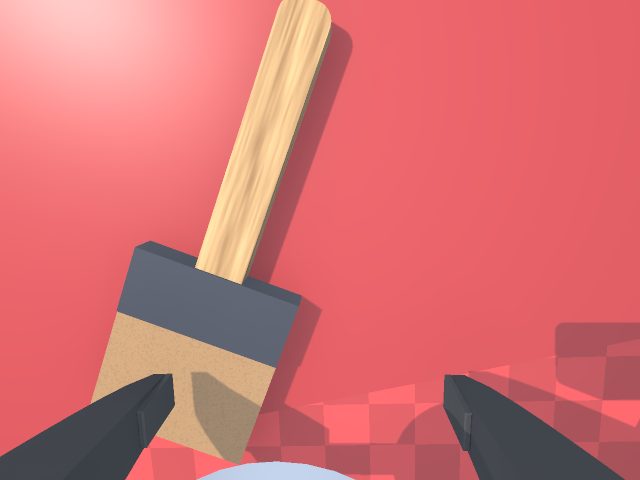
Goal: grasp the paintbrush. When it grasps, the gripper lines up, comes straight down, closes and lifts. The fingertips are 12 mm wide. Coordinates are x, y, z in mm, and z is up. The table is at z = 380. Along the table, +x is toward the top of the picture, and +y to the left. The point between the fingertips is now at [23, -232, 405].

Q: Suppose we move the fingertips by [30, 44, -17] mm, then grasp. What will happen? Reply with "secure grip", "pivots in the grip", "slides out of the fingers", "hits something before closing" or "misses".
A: secure grip

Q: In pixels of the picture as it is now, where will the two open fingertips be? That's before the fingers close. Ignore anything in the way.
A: [73, 291] and [318, 290]

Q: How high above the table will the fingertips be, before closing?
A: 8 mm
